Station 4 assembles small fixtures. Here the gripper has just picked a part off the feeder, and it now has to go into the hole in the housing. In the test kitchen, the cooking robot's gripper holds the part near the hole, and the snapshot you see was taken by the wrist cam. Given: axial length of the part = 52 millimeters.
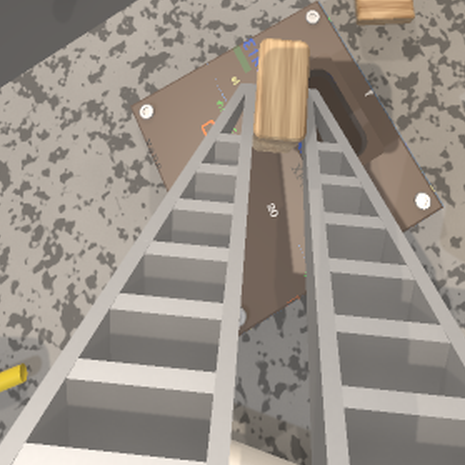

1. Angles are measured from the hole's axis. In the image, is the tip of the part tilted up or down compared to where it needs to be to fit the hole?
down
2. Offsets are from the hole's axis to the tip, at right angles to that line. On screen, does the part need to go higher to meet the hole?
No
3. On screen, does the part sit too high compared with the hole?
Yes
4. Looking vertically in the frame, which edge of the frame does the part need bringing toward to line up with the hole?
The bottom edge
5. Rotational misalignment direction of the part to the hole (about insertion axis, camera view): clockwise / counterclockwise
clockwise
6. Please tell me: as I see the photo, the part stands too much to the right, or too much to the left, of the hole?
Too much to the left
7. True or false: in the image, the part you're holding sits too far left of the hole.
True
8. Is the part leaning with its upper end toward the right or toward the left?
Its upper end is leaning toward the right.
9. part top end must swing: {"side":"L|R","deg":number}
{"side":"L","deg":5}
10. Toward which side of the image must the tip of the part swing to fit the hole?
Right
